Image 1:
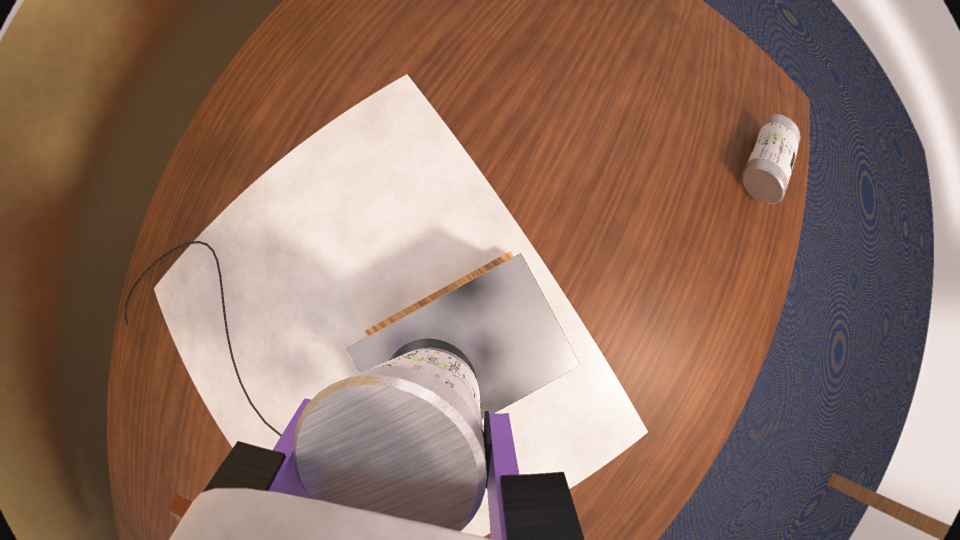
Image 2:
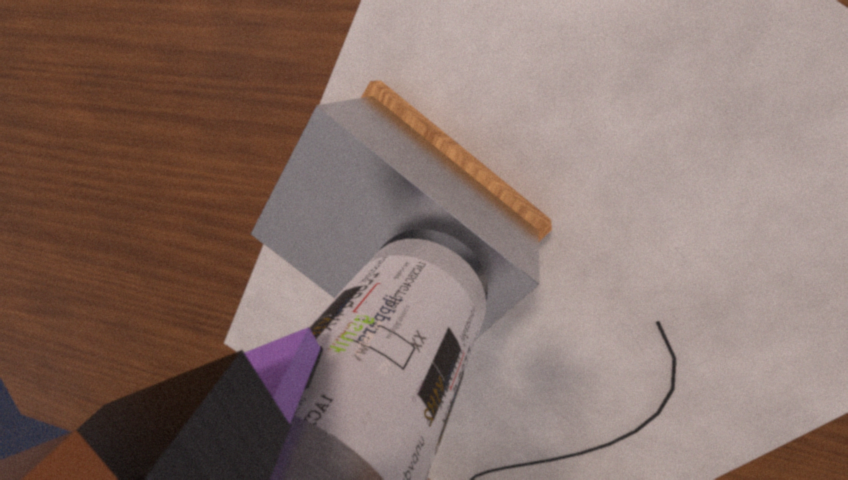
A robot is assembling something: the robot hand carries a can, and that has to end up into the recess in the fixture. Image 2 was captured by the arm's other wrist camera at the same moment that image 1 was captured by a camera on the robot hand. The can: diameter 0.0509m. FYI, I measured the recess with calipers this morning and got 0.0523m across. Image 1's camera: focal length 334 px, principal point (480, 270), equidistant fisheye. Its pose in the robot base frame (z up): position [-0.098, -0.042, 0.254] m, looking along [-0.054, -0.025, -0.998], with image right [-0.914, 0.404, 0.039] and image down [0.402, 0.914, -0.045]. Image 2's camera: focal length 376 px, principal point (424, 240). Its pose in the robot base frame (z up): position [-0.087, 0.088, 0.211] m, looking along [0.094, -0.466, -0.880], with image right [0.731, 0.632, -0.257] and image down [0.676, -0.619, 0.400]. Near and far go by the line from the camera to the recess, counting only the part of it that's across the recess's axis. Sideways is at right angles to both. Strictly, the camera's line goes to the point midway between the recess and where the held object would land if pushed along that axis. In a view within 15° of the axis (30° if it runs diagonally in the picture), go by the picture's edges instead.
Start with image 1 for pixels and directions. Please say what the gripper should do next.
Tilt the can's back end 3° right and 6° away from the camera, pivoting on its leading end. Move the can 2.6 mm left and 1.9 mm toward the camera. Then push it straight in.
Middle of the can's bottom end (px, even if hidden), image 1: (431, 394)
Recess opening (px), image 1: (429, 384)
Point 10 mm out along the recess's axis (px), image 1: (427, 389)
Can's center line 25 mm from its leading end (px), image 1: (424, 405)
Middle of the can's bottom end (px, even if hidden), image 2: (425, 292)
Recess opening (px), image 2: (428, 284)
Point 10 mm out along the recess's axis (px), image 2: (422, 296)
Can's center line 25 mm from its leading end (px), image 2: (401, 331)
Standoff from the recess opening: 10.4 mm
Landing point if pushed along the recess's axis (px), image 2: (431, 279)
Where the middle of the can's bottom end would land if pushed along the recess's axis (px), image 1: (433, 388)
